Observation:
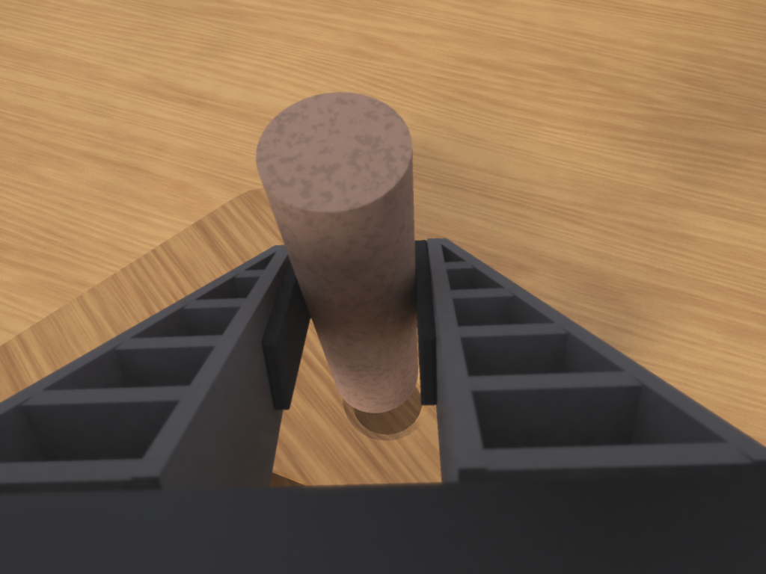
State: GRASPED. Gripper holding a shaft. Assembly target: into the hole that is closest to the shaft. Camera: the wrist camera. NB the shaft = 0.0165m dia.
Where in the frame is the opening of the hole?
(386,396)
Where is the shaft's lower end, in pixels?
(376,372)
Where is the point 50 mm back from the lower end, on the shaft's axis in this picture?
(348,226)
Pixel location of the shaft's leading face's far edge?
(369,334)
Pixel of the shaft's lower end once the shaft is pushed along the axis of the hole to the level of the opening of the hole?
(383,411)
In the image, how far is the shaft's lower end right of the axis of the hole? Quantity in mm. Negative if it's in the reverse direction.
-1.3
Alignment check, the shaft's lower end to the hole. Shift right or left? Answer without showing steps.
Right
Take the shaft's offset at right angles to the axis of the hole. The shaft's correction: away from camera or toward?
Away from the camera.
